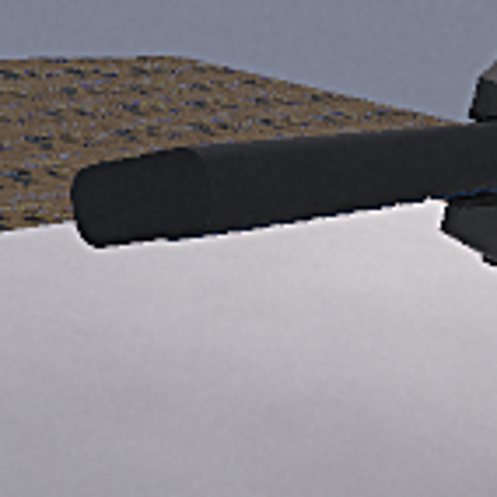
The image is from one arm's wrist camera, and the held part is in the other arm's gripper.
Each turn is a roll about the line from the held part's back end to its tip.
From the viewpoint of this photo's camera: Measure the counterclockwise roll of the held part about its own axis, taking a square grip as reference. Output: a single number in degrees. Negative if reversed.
26

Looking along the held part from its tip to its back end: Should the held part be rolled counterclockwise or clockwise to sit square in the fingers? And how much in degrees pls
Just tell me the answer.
26° clockwise

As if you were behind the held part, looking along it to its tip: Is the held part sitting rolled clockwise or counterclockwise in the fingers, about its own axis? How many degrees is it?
26° clockwise

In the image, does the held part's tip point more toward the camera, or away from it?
toward

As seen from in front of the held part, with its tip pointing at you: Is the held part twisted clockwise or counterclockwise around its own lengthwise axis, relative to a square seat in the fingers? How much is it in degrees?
26° counterclockwise
